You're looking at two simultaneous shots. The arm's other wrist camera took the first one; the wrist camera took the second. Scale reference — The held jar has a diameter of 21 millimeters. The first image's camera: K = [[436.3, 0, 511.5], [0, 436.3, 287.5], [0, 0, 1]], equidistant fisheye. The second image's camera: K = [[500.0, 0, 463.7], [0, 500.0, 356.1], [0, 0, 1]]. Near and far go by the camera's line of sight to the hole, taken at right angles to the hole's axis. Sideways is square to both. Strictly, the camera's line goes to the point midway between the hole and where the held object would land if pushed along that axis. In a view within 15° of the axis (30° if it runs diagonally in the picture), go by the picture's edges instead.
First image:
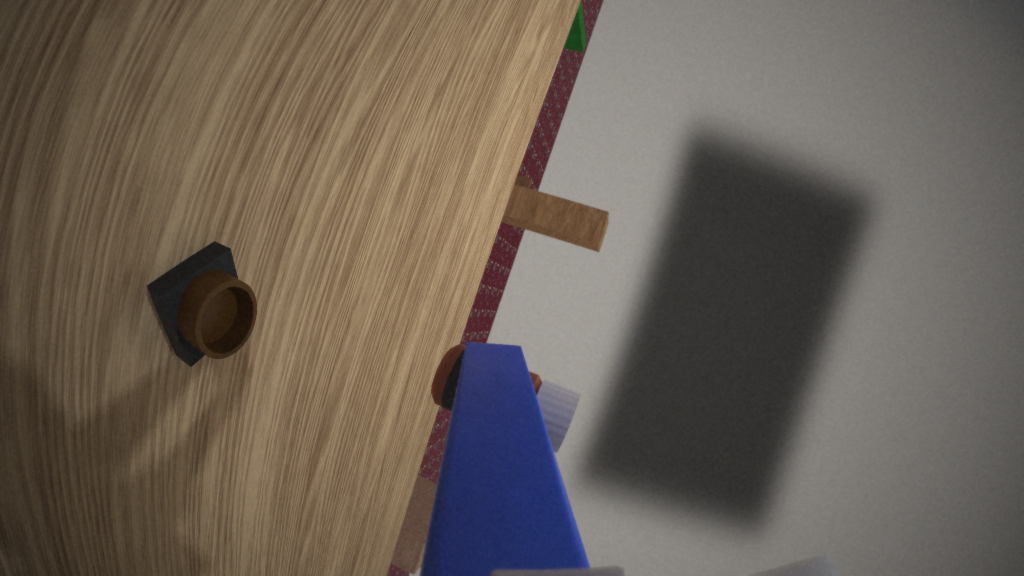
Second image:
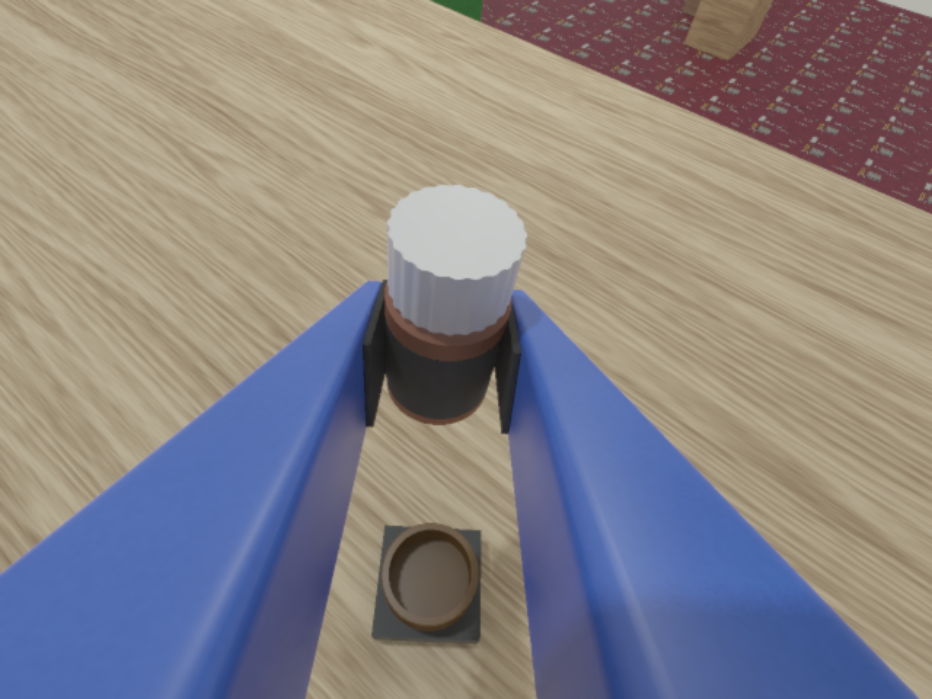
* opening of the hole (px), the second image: (430, 571)
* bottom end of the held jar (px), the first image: (443, 371)
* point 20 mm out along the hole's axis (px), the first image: (262, 341)
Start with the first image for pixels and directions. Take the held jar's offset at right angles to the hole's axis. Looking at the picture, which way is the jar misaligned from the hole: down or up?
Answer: Up
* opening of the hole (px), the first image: (228, 320)
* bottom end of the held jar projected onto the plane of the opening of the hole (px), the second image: (431, 508)
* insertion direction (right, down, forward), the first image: [-0.92, -0.31, 0.22]
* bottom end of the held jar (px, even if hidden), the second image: (436, 385)
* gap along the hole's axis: 82.2 mm
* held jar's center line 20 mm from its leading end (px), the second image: (444, 326)
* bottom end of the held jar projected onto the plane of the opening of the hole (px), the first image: (264, 290)
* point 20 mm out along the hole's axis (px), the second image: (431, 556)
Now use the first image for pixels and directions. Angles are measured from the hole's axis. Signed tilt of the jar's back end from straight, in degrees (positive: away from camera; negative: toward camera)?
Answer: +3°
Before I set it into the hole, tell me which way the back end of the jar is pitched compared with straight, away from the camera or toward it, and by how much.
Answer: Away from the camera by 3°
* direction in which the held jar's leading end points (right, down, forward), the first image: [-0.92, -0.34, 0.18]
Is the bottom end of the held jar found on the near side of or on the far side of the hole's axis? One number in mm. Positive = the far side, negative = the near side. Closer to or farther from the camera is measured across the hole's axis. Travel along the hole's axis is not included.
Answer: 11.0
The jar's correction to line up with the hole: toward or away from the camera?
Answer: Toward
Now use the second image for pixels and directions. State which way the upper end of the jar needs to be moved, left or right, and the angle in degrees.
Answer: Left, 3 degrees
